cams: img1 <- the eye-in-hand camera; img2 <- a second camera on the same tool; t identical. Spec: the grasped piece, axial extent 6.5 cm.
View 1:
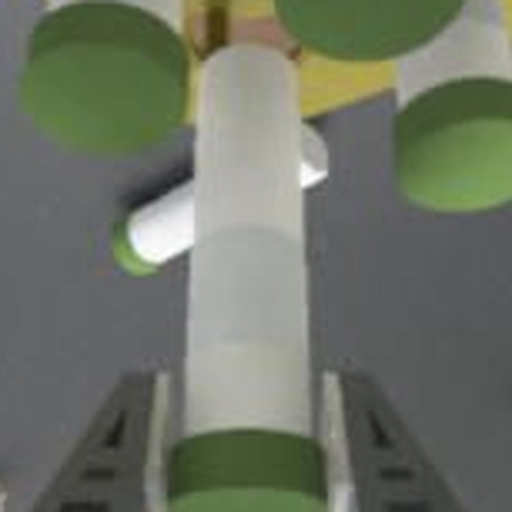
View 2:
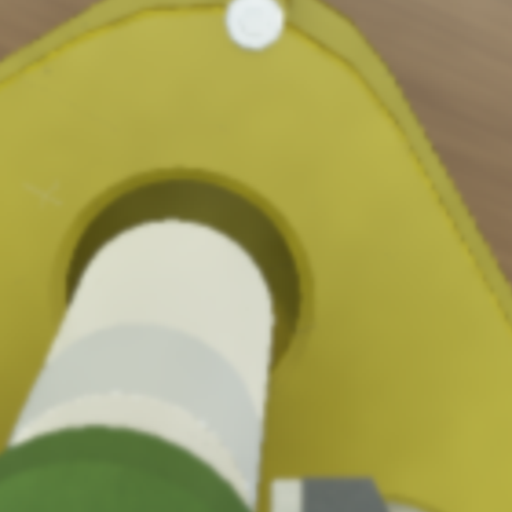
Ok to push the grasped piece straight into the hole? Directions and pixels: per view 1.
Yes. It's lined up and straight, so push it straight in.

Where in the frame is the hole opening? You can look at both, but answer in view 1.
[247, 41]

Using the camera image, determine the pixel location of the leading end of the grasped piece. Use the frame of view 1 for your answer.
[248, 75]

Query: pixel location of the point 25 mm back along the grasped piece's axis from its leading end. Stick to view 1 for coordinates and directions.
[248, 211]

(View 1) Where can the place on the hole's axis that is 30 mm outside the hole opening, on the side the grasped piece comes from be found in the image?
[247, 199]

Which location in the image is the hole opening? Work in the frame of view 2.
[182, 299]

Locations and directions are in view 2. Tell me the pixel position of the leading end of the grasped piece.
[174, 315]

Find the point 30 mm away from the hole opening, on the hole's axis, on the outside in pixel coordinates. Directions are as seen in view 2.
[154, 406]

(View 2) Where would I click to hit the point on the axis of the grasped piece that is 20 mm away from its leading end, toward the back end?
[155, 387]

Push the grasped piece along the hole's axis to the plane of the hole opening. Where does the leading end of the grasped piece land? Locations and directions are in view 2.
[180, 294]

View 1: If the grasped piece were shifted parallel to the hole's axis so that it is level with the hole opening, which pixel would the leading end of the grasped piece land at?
[248, 43]

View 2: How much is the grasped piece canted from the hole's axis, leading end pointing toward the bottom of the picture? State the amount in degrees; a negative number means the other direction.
0
